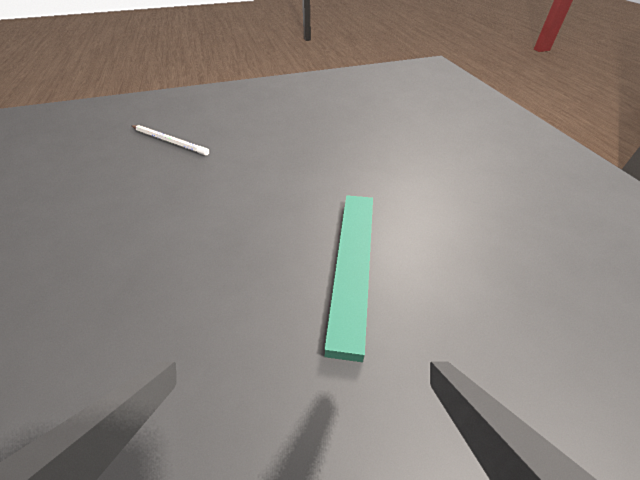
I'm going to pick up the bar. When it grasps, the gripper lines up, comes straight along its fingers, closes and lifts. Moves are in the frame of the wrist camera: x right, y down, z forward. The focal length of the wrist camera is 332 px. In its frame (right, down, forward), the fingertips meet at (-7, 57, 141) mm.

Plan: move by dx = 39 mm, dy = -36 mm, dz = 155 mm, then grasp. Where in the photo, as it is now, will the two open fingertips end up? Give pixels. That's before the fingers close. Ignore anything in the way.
(295, 263) and (416, 263)

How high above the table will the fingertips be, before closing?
10 mm

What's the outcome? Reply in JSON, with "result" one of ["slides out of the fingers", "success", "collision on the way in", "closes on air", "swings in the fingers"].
{"result": "success"}

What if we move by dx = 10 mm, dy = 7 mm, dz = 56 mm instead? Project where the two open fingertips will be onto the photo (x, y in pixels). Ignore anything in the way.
(233, 346) and (414, 346)

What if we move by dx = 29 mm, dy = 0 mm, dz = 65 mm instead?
(267, 331) and (441, 331)

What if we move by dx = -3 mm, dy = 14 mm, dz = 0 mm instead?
(168, 406) and (421, 406)

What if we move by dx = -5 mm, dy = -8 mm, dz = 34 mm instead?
(194, 331) and (399, 330)

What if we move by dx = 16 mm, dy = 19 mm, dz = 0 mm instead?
(214, 418) and (467, 418)

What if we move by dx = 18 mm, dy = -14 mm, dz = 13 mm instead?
(227, 332) and (460, 332)

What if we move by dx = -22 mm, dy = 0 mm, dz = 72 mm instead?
(190, 328) and (358, 327)
